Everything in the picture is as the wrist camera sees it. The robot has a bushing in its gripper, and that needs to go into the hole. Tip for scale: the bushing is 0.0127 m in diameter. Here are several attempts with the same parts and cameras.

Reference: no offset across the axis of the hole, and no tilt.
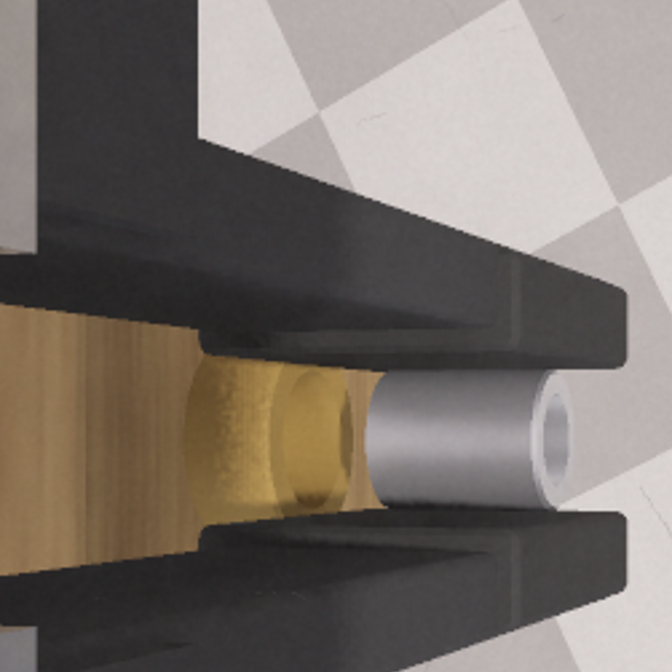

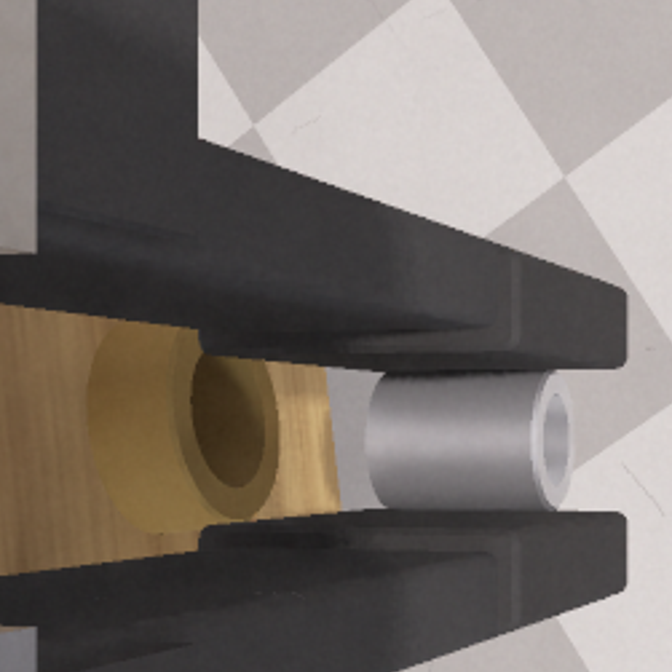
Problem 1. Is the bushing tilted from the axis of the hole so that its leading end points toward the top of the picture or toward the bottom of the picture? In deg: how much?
up, 7 degrees

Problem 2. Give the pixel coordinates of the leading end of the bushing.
(392, 440)

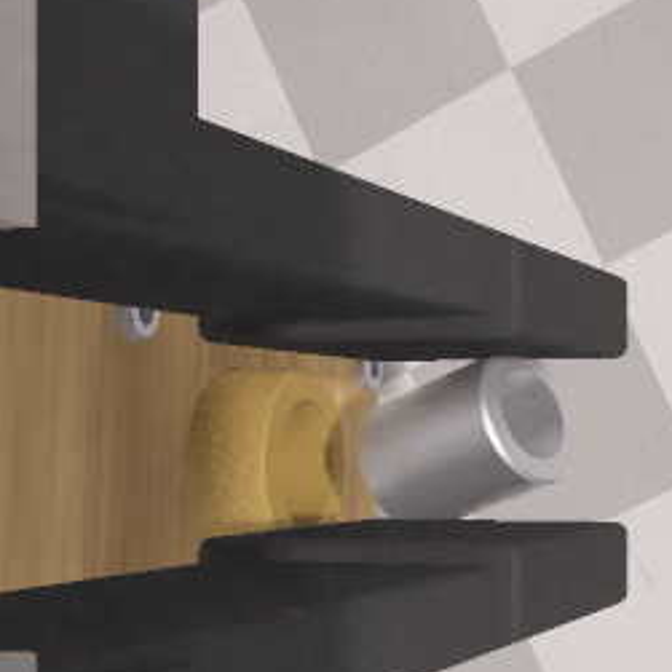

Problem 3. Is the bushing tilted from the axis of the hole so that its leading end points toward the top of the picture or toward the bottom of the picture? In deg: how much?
down, 17 degrees

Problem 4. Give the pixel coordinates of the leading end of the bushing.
(409, 465)

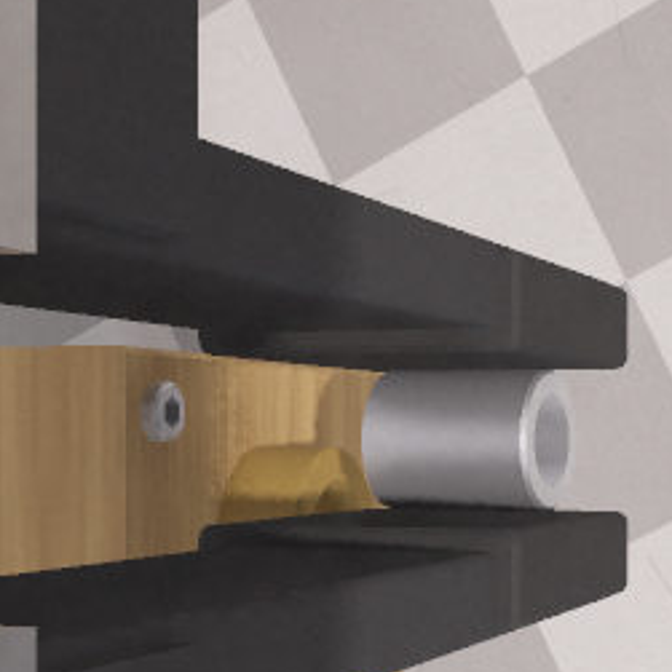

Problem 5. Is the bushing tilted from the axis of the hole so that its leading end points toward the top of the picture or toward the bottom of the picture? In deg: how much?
0 degrees

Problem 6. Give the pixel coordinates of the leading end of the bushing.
(394, 439)

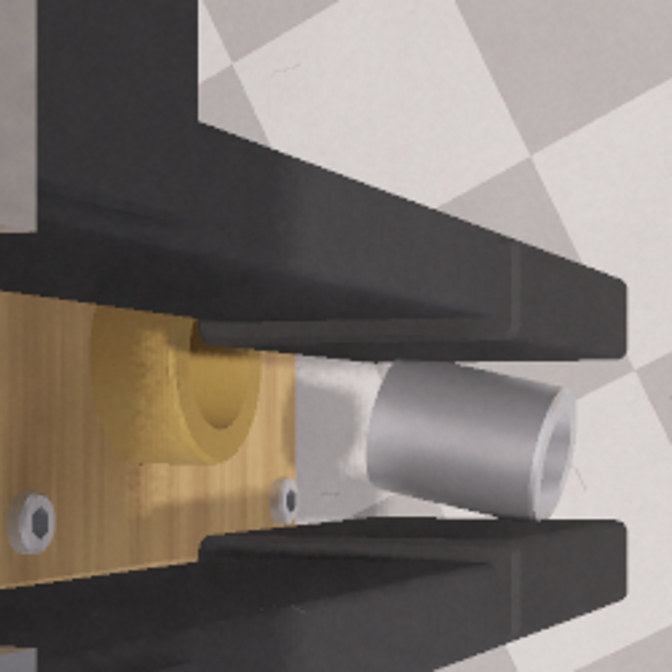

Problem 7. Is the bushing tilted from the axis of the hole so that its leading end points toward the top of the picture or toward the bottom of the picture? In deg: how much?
up, 12 degrees

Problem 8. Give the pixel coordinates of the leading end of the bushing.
(394, 421)

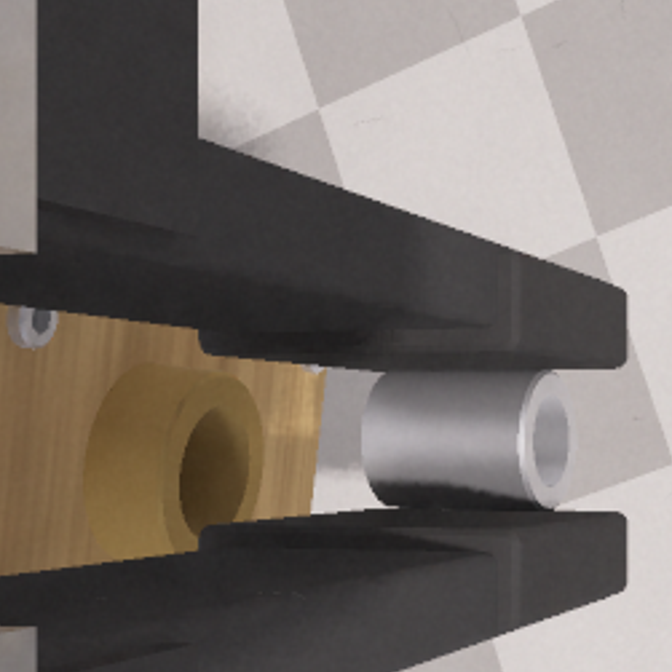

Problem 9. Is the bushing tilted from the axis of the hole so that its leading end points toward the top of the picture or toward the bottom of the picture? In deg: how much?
down, 6 degrees

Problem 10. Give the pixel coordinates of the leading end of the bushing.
(395, 438)

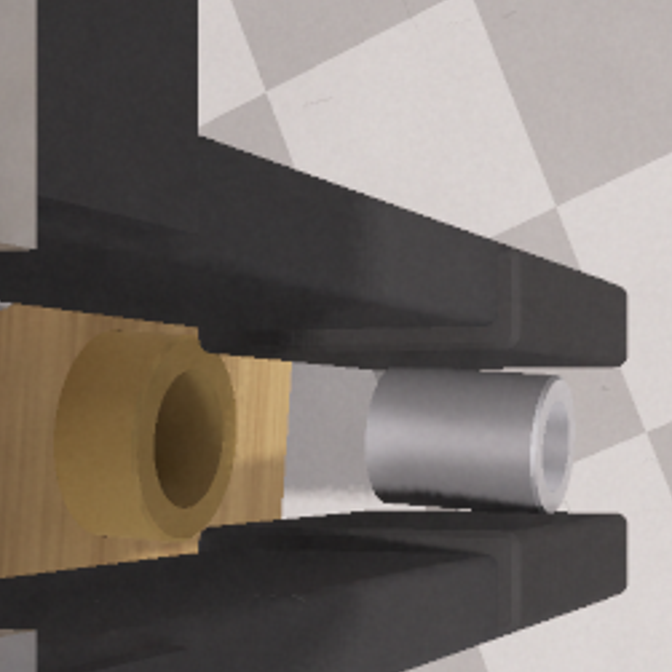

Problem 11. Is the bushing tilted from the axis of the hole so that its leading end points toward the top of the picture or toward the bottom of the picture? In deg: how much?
0 degrees

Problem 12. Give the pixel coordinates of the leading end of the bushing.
(393, 434)

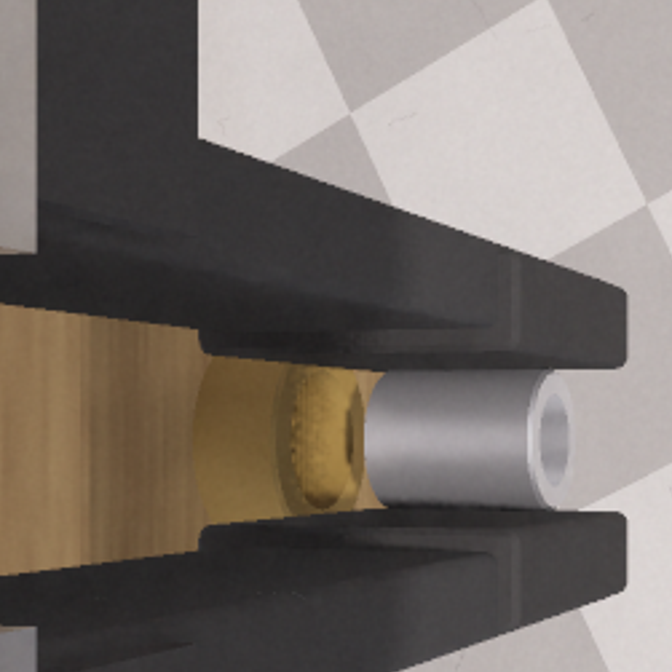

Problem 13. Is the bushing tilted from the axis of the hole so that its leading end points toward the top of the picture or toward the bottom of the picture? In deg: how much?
0 degrees

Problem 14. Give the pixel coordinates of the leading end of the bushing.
(393, 440)
